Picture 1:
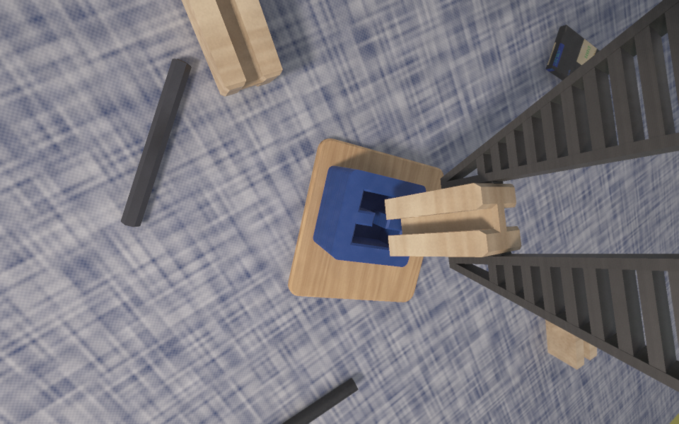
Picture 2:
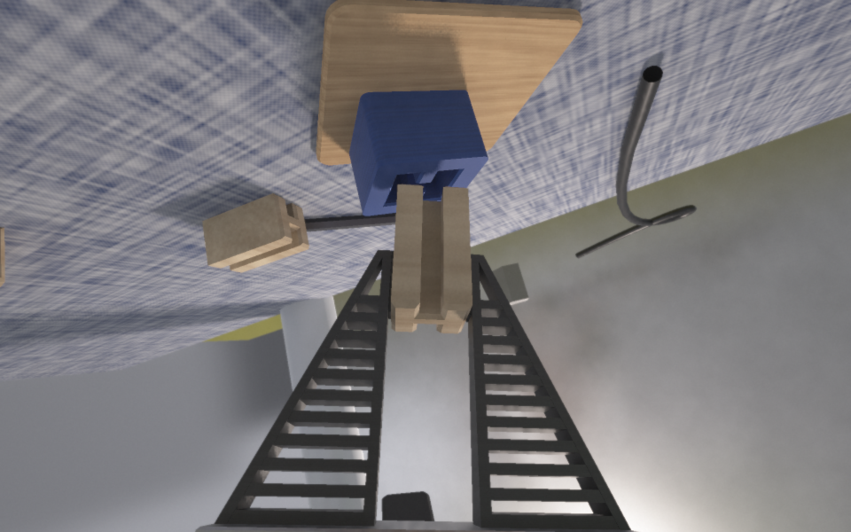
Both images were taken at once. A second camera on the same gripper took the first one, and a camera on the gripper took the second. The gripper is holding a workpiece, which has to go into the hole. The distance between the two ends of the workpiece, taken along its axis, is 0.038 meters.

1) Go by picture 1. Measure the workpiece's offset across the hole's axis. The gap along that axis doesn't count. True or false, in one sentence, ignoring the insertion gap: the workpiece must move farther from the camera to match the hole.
False, it must not move farther from the camera.
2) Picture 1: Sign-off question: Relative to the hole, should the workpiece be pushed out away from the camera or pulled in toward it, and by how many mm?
In toward the camera, 5.3 mm
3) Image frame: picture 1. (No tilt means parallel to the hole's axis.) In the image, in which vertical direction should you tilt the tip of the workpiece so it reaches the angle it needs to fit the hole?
Up
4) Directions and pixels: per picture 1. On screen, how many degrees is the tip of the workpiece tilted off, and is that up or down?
19°, down
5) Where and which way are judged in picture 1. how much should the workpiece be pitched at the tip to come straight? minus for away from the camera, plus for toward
-6°
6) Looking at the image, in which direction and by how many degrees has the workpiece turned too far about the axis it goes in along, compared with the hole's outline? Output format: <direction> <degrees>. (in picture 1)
counterclockwise 11
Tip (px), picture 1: [404, 226]
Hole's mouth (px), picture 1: [381, 221]
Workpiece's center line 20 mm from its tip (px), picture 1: [448, 222]
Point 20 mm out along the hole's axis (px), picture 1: [410, 233]
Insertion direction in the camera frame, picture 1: [-0.39, -0.19, 0.90]
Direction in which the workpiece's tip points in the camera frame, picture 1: [-0.57, 0.10, 0.81]
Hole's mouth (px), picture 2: [421, 188]
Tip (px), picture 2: [430, 204]
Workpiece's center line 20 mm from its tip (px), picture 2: [429, 261]
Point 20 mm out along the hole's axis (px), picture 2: [436, 245]
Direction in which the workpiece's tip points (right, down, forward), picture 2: [0.02, -0.89, 0.46]
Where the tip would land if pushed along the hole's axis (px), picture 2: [424, 180]
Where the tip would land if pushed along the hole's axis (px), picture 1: [393, 221]
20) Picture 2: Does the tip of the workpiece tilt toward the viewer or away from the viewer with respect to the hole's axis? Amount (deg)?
15° away
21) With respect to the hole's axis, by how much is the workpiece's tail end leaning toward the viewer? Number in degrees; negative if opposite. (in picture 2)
15
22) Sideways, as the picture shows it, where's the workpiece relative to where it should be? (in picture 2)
Too far right
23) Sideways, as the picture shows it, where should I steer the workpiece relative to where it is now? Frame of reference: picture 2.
Further left
